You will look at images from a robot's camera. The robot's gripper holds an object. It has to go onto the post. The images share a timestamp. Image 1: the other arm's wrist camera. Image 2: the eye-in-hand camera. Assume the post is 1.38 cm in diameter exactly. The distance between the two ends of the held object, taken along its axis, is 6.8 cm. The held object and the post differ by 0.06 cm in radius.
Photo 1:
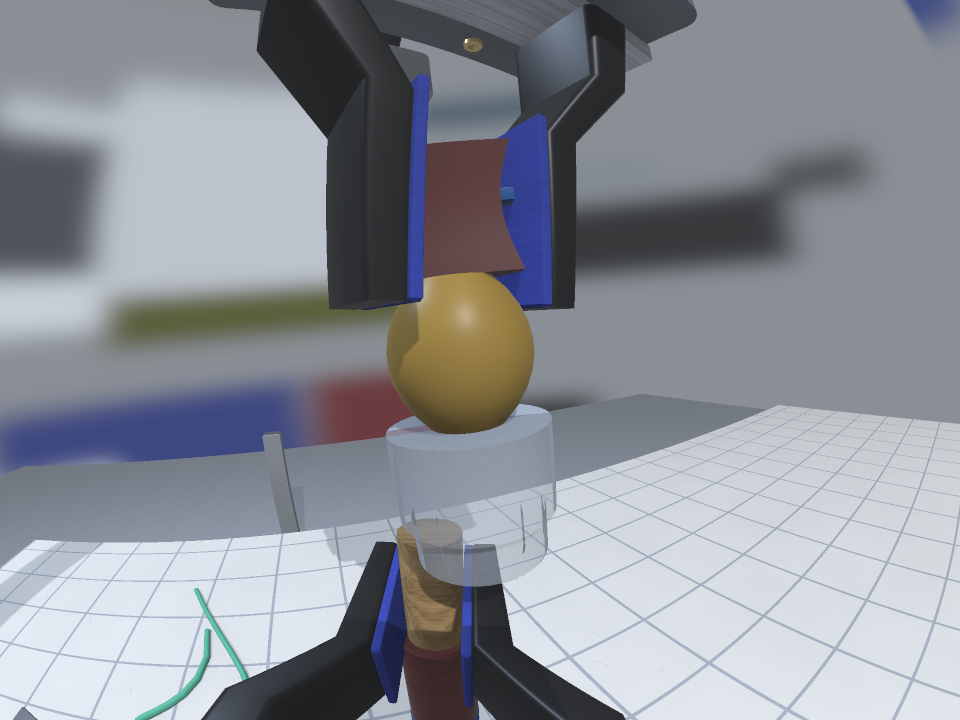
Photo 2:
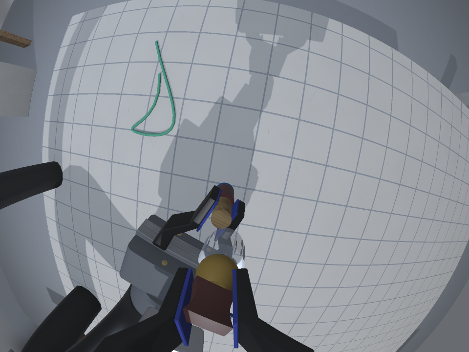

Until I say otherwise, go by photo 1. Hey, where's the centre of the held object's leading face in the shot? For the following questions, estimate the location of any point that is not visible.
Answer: [483, 548]

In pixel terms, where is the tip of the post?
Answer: [429, 531]

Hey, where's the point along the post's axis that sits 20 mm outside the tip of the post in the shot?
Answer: [424, 440]

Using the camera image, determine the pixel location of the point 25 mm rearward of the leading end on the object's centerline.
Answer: [467, 415]

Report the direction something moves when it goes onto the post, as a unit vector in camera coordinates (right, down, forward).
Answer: [0.01, 1.00, 0.05]

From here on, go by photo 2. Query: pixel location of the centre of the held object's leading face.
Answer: [226, 242]

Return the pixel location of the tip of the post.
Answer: [221, 219]

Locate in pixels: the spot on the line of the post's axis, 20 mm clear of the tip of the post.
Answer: [219, 233]

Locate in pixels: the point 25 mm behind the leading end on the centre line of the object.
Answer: [220, 264]

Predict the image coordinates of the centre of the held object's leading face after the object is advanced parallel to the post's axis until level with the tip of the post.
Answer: [226, 240]

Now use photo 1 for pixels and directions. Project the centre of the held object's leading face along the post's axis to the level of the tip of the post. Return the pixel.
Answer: [483, 561]

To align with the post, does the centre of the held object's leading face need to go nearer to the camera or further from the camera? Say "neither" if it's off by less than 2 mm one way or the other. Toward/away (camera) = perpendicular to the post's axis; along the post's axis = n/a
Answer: Further

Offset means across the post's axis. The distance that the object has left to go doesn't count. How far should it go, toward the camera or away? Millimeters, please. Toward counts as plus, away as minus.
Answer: -12.7 mm

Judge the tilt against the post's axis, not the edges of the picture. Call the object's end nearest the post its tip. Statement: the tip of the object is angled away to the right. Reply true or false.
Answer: true

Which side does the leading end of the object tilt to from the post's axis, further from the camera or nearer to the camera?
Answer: Further

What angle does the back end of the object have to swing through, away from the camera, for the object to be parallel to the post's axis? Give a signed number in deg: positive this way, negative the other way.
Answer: 2.7
